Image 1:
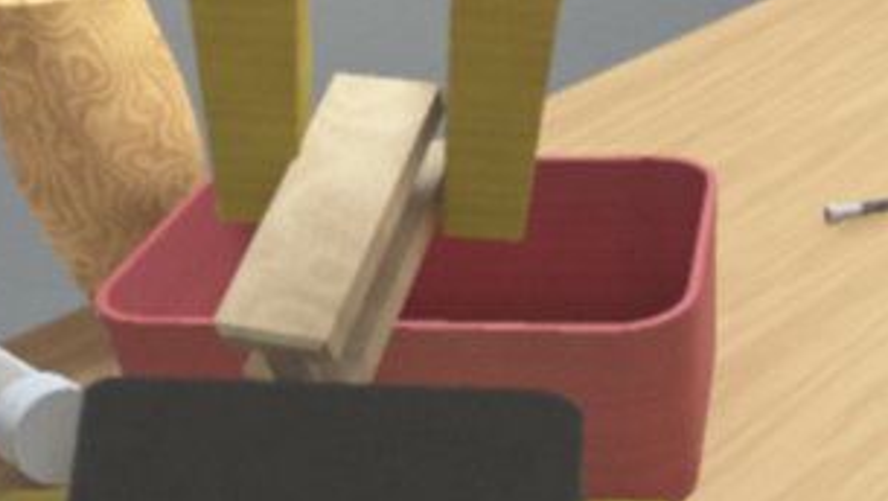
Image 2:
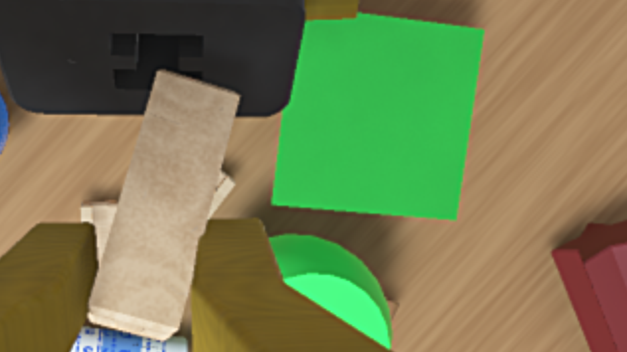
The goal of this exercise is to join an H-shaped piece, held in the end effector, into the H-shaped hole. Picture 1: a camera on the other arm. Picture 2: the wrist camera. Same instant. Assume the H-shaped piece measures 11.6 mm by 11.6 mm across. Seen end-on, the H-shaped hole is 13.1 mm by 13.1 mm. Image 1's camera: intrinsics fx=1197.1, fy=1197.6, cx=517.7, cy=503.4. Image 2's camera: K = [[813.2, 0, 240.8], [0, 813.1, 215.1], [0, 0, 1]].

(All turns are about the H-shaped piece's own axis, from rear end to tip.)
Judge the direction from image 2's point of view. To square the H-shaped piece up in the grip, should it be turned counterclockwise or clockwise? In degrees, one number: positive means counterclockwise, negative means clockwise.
12

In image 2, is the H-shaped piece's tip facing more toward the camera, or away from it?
Away

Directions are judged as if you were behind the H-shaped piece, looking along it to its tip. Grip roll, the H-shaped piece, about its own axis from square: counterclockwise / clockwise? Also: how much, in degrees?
Clockwise, 12 degrees

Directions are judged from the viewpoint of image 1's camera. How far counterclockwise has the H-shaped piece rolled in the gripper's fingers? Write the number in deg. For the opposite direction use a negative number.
12
